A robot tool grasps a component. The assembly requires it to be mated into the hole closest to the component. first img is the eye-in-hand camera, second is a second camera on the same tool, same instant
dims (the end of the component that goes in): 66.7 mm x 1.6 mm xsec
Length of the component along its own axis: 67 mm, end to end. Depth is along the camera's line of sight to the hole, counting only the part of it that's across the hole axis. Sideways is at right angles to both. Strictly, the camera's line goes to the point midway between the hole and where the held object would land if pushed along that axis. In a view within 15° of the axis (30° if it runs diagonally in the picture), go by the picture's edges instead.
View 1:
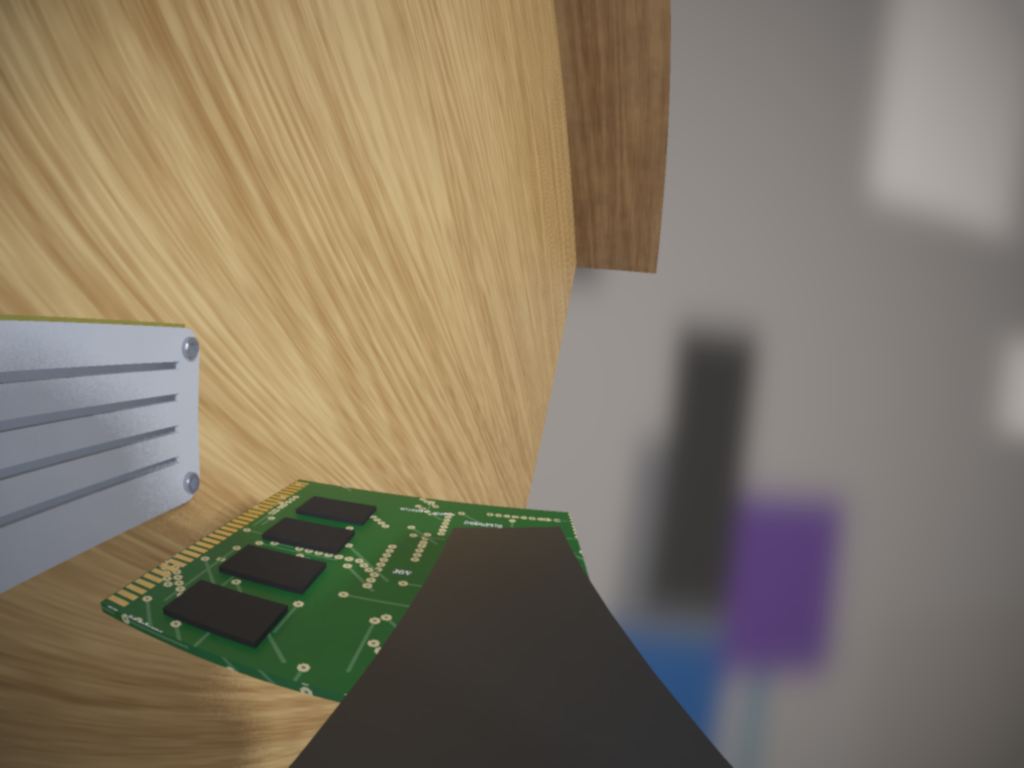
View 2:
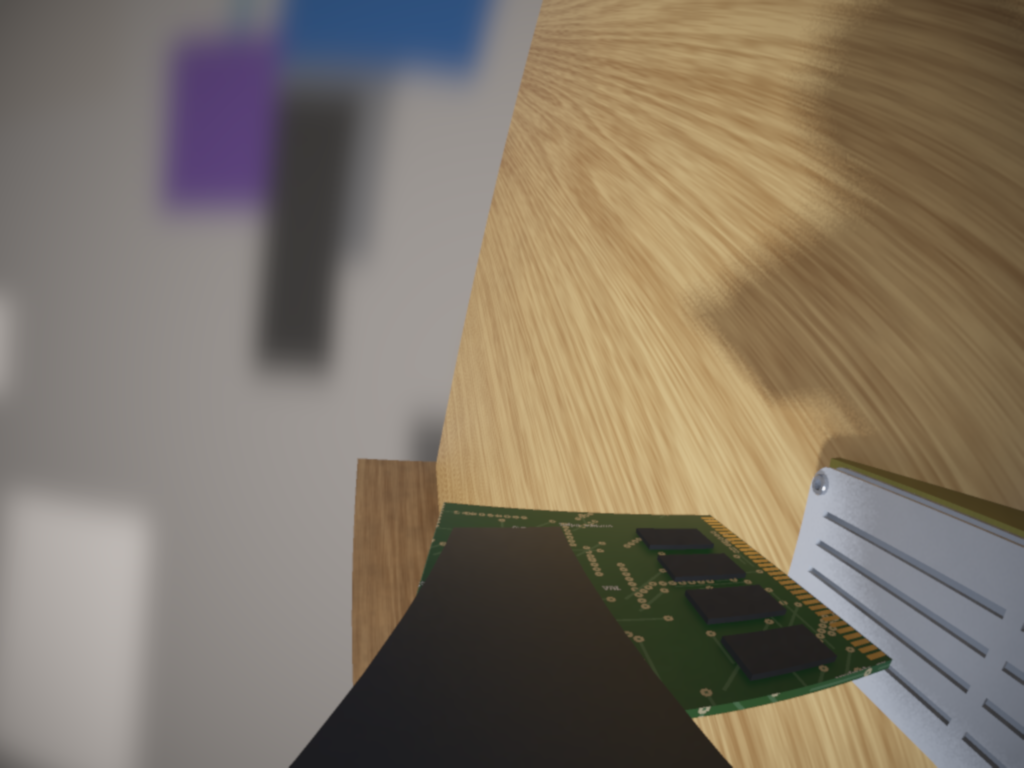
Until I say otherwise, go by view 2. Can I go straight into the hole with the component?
Yes. It's lined up and straight, so slide it straight in.
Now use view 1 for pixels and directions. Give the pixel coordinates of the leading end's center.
(224, 528)
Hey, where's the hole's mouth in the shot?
(96, 488)
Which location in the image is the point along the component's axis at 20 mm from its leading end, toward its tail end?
(316, 550)
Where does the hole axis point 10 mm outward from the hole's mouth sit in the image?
(122, 497)
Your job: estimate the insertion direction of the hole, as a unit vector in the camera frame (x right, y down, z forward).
[-1.00, -0.09, 0.01]
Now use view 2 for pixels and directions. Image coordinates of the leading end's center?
(780, 573)
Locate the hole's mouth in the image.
(901, 556)
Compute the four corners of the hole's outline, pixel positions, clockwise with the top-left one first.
(825, 510), (1004, 608), (999, 618), (823, 517)
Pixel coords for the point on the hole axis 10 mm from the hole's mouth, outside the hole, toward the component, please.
(876, 560)
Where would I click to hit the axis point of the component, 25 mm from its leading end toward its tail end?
(667, 580)
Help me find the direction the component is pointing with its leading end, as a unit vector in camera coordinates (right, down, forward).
[1.00, 0.09, 0.04]
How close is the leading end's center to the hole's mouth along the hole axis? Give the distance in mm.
39.6 mm
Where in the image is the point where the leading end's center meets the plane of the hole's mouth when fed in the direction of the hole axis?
(902, 556)
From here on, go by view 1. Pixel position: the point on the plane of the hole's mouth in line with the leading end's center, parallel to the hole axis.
(95, 488)
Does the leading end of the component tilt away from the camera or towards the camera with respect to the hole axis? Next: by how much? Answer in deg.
0.4° away
